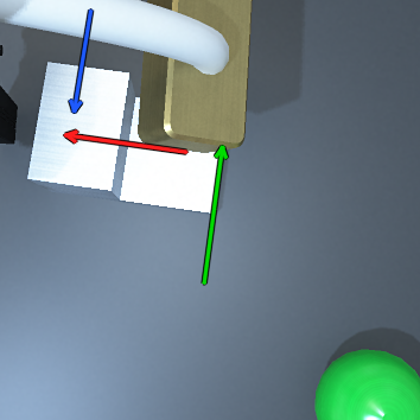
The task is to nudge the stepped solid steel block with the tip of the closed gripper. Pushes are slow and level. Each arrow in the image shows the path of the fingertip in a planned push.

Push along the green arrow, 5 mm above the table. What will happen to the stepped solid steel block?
It slides, and turns counterclockwise by about 35° (seen from above).
